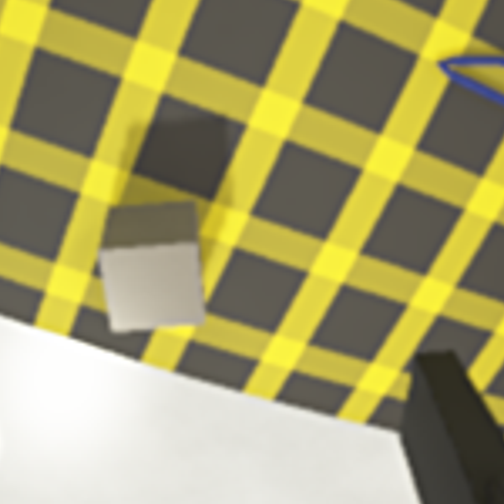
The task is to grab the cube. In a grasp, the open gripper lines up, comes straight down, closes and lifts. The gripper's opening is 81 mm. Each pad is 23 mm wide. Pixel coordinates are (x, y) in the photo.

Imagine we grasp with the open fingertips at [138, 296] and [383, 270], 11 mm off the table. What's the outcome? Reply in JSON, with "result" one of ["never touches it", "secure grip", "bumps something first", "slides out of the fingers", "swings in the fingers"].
{"result": "bumps something first"}
